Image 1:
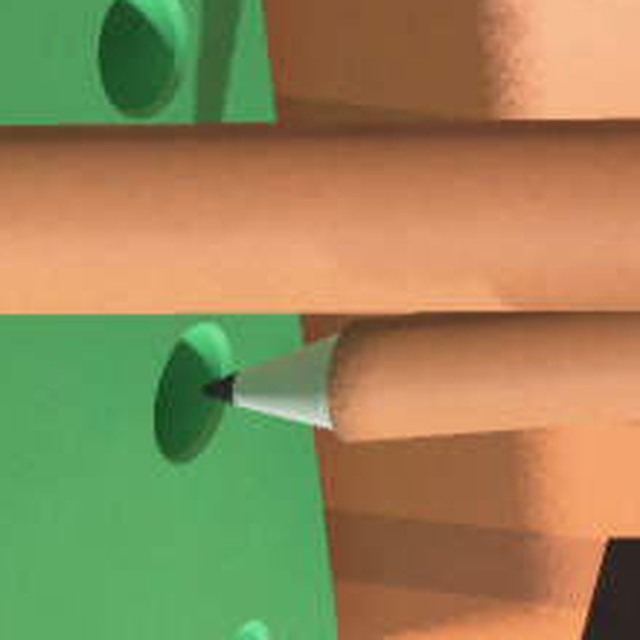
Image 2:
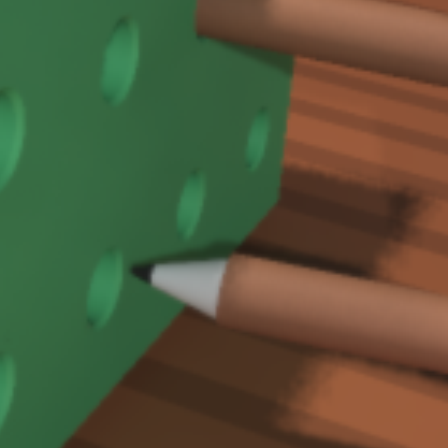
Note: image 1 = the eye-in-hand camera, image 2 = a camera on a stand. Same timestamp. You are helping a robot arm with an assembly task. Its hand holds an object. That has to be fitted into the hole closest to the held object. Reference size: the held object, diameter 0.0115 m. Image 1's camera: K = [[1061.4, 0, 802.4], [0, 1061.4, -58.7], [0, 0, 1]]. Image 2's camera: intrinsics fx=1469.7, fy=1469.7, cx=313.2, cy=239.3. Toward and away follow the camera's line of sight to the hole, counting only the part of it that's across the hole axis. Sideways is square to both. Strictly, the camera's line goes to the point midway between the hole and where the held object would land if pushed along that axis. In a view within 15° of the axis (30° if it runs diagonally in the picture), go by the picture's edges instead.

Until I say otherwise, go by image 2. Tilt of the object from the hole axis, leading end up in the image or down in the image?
down
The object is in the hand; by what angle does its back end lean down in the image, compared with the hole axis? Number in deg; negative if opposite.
-2
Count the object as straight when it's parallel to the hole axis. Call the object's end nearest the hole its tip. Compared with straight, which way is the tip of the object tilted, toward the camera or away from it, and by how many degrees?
Toward the camera, 4°
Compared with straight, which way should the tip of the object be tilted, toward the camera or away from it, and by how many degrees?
Away from the camera, 4°
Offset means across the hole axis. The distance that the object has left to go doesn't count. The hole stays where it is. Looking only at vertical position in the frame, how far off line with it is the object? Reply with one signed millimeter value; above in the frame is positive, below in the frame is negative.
+3.7 mm
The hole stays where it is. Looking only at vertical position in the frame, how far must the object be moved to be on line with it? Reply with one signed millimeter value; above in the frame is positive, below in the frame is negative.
-3.7 mm
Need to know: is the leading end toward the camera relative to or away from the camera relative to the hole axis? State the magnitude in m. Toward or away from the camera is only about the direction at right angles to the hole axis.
0.0005 m away
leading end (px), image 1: (205, 390)
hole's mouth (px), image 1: (195, 391)
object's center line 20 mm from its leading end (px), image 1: (399, 375)
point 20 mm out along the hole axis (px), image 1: (385, 391)
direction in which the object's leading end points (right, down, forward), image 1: [-0.99, 0.09, 0.04]
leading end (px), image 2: (131, 270)
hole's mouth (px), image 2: (105, 288)
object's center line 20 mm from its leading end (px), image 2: (255, 295)
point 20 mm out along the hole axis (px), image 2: (226, 319)
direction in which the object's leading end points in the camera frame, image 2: [-0.97, -0.19, 0.14]
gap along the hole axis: 0.0032 m
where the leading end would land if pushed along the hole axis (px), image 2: (112, 265)
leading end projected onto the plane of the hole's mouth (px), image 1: (174, 390)
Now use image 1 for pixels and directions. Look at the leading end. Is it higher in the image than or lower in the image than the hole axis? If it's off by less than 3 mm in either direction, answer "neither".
neither
